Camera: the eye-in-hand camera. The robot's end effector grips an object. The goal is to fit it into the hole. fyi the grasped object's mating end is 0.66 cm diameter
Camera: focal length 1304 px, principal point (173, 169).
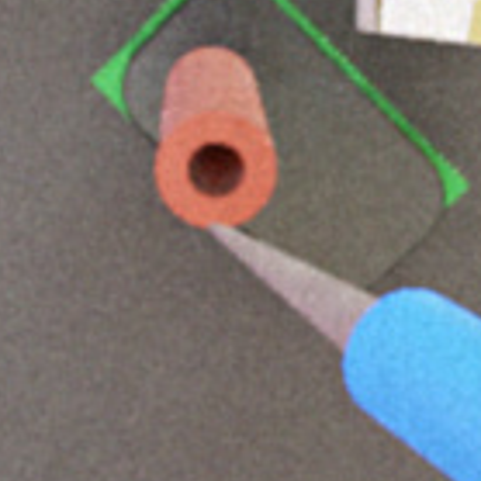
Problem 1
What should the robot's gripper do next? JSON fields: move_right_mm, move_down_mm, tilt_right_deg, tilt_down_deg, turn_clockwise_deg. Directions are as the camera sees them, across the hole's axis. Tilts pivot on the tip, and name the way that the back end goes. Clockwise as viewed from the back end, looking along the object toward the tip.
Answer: {"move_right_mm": 0.3, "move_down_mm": -4.4, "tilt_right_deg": -21, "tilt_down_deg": 0, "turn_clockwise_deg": 0}
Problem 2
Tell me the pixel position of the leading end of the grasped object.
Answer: (214, 227)
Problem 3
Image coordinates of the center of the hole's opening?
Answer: (216, 170)
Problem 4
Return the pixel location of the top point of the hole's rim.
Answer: (216, 141)
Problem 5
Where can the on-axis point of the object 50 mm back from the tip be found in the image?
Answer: (443, 380)
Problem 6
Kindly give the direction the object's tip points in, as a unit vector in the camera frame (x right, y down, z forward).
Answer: [-0.35, -0.21, 0.91]
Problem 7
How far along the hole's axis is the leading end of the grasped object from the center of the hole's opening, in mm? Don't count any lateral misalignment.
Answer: Hard to tell when looking along the axis: probably 0 to 17 mm. A look from the side would settle it.
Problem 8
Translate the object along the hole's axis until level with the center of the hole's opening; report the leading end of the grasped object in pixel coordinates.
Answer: (213, 203)
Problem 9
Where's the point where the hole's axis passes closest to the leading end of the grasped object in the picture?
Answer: (217, 191)
